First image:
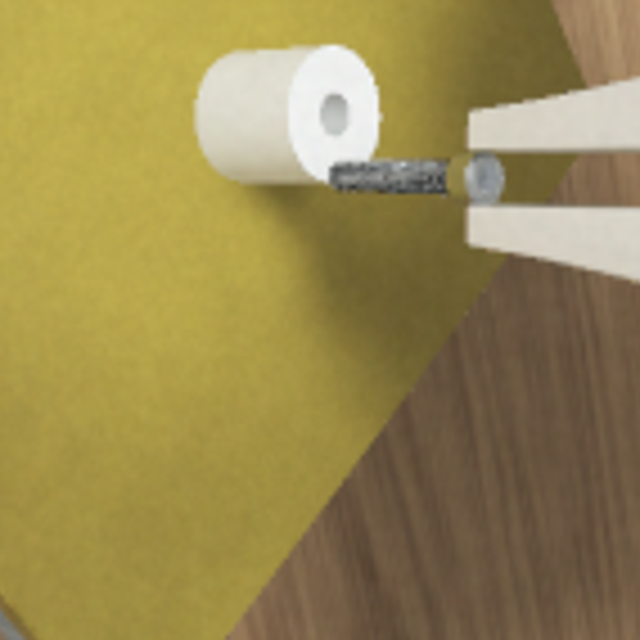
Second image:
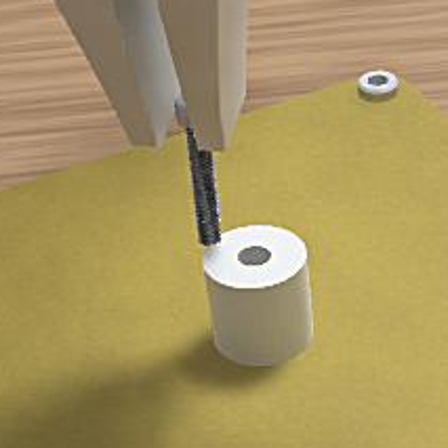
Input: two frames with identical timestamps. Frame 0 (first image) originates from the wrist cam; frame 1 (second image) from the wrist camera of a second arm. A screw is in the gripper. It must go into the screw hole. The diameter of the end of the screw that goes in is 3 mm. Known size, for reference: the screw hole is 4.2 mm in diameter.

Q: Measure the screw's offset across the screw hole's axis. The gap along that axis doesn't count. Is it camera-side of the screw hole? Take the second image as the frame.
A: No.
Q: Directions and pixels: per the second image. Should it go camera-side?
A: Yes.
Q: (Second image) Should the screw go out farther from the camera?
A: No
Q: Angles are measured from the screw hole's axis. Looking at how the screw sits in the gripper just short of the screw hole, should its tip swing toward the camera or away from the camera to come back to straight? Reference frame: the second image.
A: Its tip should swing 6° away from the camera.
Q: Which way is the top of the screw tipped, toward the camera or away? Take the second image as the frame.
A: away
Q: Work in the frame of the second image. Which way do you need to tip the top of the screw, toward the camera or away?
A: toward
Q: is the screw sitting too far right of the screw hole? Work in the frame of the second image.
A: no
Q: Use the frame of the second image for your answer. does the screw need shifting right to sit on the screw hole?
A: yes
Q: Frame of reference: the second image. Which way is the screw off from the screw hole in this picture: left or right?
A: left
